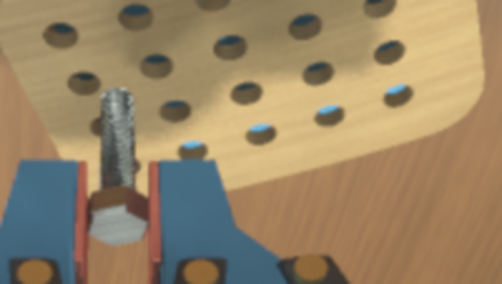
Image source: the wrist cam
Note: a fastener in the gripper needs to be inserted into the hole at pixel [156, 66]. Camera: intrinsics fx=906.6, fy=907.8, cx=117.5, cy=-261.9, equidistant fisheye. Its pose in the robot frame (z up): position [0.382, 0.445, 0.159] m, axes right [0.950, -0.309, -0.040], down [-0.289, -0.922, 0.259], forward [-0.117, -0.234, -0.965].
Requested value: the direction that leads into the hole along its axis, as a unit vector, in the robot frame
[0.00, 0.13, -0.99]

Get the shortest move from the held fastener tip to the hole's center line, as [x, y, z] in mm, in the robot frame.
[7.1, -1.0, -0.1]

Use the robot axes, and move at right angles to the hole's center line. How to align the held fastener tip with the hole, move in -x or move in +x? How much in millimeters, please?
+x, 7.1 mm

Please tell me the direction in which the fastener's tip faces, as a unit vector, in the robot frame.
[0.00, 0.13, -0.99]

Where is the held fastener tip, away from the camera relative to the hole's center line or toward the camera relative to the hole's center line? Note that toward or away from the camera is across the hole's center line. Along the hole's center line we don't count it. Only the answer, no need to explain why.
away

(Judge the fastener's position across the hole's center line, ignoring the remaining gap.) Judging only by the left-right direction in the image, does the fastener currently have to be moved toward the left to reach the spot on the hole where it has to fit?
No
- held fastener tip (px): [117, 98]
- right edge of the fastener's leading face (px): [133, 97]
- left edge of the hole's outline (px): [139, 67]
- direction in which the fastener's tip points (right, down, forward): [0.00, -0.37, 0.93]
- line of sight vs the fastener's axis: 45°

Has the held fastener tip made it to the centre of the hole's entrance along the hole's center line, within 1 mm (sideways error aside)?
no
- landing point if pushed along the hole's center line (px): [117, 72]
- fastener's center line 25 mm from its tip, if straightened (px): [117, 206]
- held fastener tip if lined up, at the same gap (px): [157, 92]
